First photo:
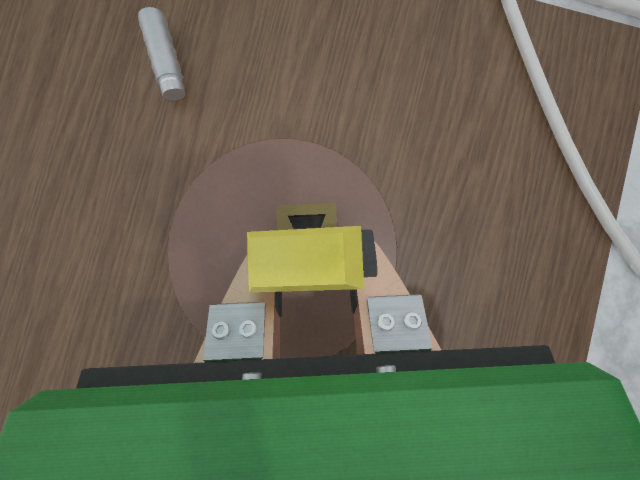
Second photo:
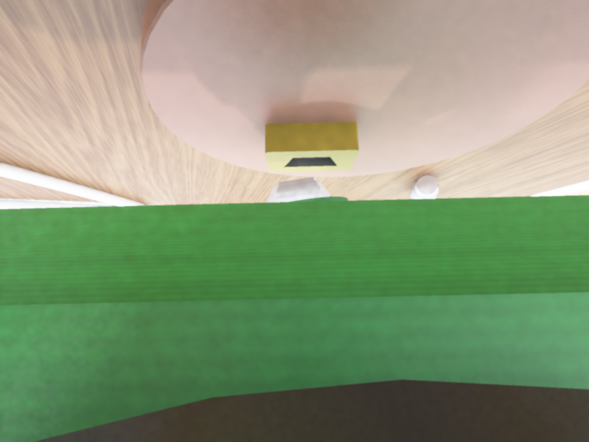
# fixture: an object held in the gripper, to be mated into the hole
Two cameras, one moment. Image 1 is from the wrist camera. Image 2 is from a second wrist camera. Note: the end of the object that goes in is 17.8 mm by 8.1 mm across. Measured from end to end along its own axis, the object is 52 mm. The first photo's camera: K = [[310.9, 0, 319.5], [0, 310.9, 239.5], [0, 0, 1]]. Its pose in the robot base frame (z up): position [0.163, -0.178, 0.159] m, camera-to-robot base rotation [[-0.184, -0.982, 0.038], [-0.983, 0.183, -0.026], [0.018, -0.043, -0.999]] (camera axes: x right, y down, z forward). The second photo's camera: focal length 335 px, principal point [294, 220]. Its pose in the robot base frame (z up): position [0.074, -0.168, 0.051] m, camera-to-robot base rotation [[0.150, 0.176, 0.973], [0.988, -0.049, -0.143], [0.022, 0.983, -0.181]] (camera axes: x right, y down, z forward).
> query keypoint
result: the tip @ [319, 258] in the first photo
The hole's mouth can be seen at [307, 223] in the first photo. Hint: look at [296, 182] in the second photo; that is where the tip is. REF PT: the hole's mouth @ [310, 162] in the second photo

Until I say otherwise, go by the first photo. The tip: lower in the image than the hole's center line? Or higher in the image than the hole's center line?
Lower
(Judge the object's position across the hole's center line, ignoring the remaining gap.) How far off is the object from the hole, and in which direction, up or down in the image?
16.2 mm down
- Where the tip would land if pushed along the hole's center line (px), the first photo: [319, 257]
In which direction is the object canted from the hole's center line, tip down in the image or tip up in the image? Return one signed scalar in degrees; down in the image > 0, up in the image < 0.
0
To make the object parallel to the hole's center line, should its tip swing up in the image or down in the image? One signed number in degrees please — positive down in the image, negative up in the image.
0
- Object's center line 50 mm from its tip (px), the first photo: [298, 260]
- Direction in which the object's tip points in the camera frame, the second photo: [-0.16, -0.97, 0.17]
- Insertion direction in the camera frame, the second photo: [-0.02, -0.98, 0.18]
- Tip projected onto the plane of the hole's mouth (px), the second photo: [295, 141]
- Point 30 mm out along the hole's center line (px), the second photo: [313, 254]
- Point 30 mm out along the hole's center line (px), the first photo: [305, 215]
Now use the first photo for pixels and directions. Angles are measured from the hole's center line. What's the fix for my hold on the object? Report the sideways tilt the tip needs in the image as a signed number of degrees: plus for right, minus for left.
-8°
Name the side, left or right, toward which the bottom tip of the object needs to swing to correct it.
left
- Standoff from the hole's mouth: 11.9 mm
